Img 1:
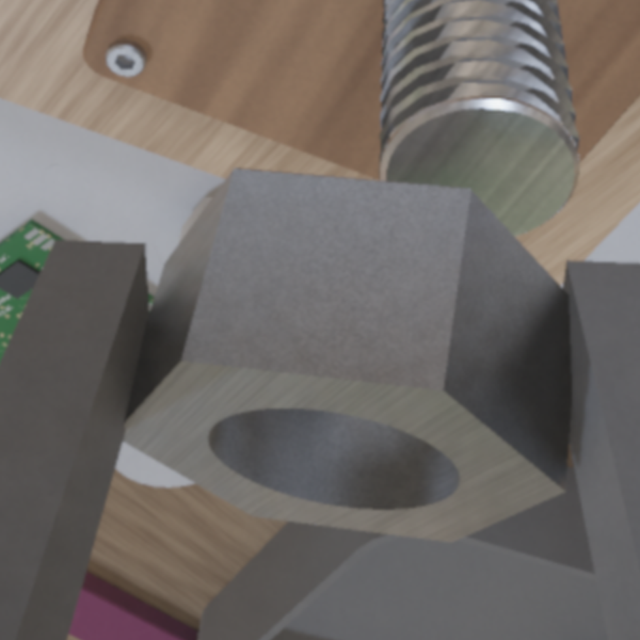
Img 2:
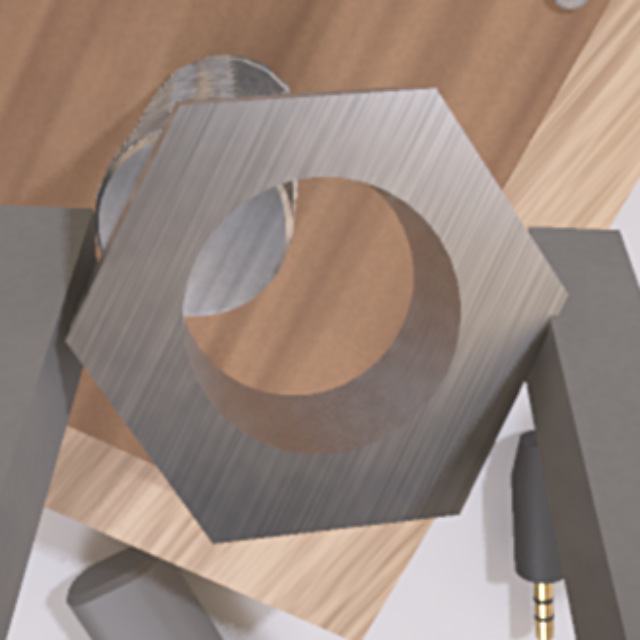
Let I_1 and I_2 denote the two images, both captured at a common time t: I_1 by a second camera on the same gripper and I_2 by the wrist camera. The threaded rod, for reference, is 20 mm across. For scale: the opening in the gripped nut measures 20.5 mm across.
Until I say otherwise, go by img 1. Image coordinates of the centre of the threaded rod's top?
[479, 179]
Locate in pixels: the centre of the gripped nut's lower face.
[367, 281]
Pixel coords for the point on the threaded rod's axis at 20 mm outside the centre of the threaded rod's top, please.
[489, 344]
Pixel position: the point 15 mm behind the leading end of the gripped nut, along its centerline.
[337, 439]
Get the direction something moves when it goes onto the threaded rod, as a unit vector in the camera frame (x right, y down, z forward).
[0.01, -0.72, 0.69]
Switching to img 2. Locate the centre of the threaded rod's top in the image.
[192, 225]
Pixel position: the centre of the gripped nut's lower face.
[297, 279]
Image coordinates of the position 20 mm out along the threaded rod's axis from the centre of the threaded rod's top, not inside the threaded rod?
[166, 301]
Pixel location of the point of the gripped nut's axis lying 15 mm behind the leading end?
[320, 311]
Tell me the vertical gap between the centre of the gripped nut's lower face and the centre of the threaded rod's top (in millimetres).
13.5 mm
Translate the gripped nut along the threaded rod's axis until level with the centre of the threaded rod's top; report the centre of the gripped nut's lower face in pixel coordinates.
[300, 230]
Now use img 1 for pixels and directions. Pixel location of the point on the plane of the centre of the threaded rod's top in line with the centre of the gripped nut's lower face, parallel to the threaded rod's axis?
[370, 174]
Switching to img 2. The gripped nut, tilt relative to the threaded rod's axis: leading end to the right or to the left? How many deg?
Left, 6°
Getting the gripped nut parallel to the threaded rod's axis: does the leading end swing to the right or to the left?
Right
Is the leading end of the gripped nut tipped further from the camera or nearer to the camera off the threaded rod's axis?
Further
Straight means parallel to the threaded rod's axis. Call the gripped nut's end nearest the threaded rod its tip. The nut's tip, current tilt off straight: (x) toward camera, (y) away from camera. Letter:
y
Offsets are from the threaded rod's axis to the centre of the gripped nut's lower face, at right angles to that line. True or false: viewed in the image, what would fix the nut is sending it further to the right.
False
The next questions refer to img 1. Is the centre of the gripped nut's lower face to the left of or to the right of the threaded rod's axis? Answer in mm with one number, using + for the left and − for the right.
10.4
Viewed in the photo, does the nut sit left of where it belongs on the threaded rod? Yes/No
Yes
